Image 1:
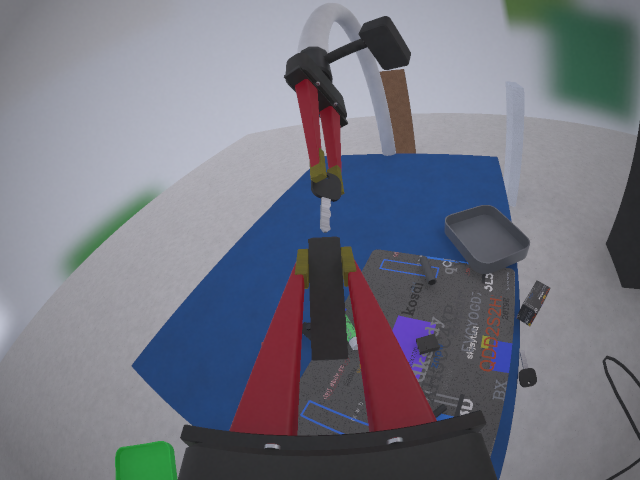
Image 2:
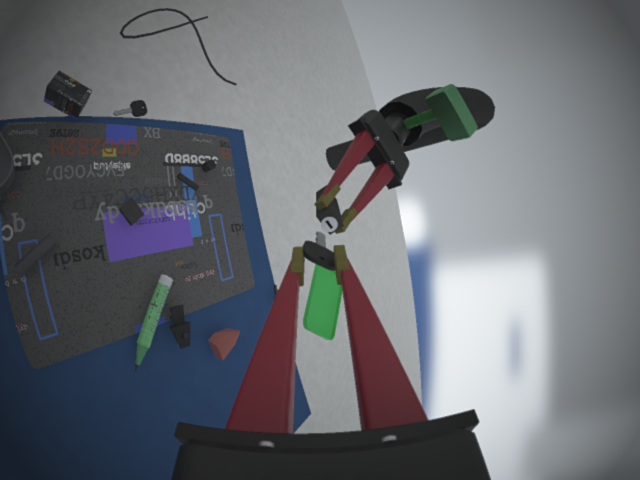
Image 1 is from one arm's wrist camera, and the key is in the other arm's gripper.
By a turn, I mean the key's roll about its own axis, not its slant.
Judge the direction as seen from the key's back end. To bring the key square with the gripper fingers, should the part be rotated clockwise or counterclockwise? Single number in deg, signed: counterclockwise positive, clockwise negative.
+30
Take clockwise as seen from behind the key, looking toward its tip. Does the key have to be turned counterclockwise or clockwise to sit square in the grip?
counterclockwise
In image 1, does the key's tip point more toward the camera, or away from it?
toward
